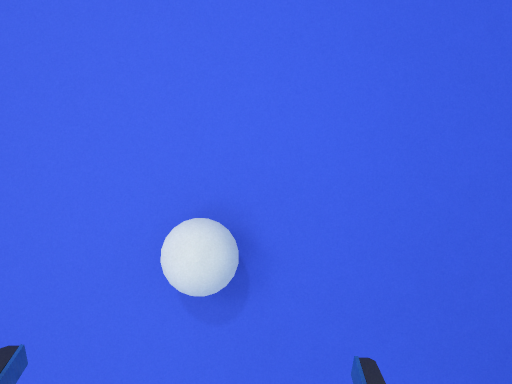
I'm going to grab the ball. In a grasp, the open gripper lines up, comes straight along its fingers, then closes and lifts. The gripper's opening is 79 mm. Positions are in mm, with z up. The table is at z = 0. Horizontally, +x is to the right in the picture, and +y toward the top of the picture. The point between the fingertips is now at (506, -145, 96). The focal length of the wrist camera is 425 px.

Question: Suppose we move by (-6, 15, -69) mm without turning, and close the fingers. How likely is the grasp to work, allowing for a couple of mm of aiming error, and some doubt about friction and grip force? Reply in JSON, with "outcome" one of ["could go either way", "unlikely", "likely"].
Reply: {"outcome": "unlikely"}

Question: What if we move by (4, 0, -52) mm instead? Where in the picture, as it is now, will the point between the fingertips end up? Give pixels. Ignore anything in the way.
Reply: (218, 320)

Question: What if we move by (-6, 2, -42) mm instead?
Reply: (186, 319)

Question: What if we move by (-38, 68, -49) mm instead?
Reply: (106, 135)

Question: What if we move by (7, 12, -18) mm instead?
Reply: (223, 298)

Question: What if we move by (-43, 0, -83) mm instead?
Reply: (111, 308)

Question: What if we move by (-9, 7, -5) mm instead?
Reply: (157, 326)

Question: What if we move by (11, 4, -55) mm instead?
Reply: (237, 309)
